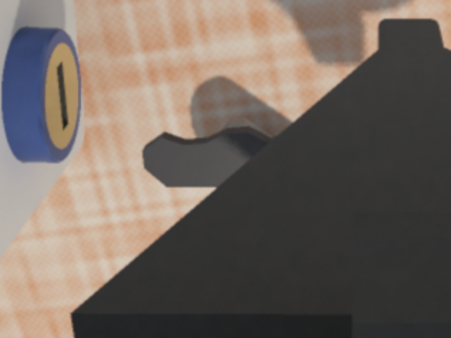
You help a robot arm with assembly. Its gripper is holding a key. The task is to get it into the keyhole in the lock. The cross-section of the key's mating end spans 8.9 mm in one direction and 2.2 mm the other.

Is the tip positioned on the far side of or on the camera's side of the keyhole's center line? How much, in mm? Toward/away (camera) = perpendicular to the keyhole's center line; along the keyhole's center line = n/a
Far side, 2.6 mm
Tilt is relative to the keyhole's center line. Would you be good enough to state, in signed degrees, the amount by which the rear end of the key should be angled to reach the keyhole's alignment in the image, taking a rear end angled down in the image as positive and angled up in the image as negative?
+2°
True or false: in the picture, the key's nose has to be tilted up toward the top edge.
True
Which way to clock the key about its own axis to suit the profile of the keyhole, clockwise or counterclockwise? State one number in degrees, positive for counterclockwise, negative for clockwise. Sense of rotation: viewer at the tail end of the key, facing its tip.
-2
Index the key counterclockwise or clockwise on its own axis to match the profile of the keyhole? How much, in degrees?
Clockwise, 2°
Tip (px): (144, 156)
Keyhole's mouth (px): (62, 96)
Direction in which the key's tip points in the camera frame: [-1.00, 0.00, -0.01]
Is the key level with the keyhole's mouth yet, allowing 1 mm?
No
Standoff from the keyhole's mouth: 11.2 mm
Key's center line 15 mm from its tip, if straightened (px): (248, 160)
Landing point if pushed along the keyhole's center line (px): (66, 153)
